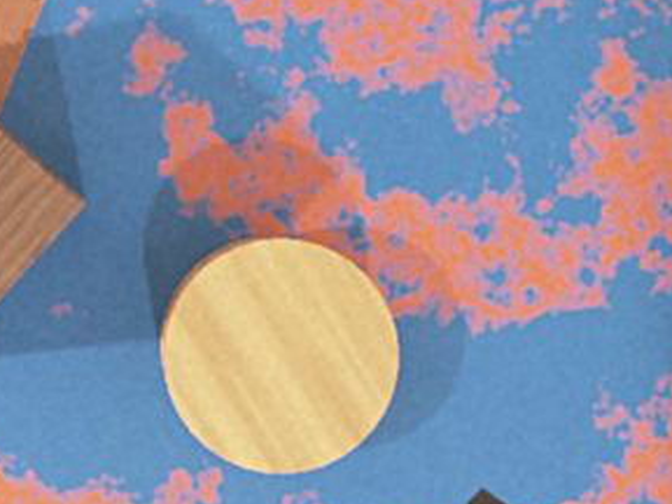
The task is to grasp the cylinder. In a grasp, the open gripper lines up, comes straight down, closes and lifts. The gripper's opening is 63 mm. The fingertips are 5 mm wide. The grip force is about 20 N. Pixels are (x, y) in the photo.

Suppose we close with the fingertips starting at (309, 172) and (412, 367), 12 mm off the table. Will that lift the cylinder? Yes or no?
No
